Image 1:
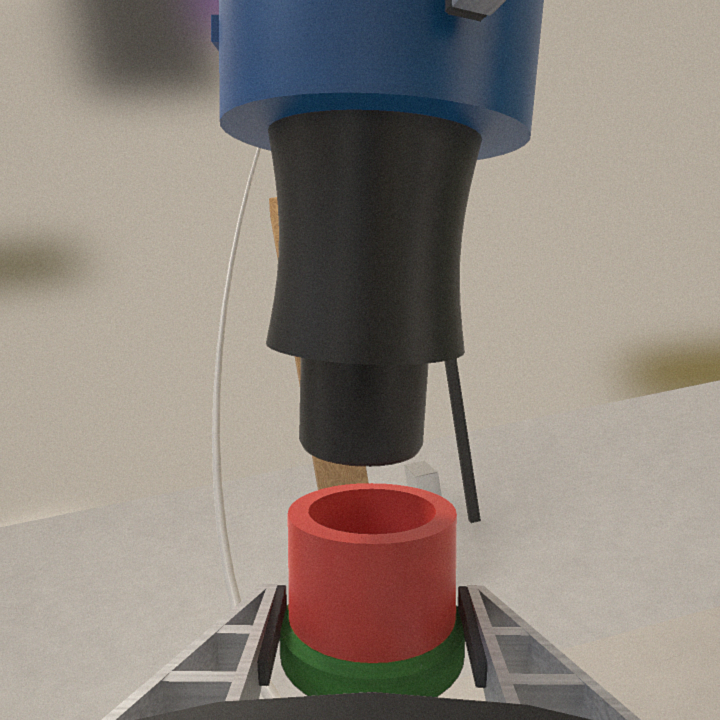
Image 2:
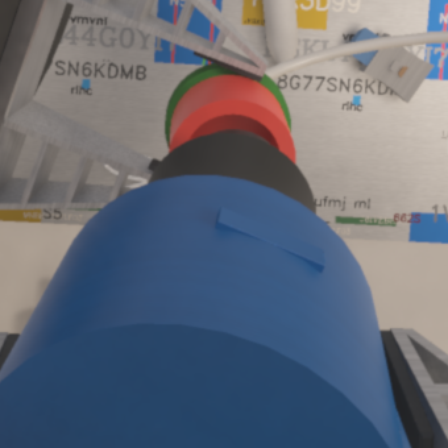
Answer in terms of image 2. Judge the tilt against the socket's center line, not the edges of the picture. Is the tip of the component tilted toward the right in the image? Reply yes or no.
yes

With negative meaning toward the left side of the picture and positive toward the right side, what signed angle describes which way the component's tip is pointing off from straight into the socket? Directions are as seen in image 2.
+7.2°

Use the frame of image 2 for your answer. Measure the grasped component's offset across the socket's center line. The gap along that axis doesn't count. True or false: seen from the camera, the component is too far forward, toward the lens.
True
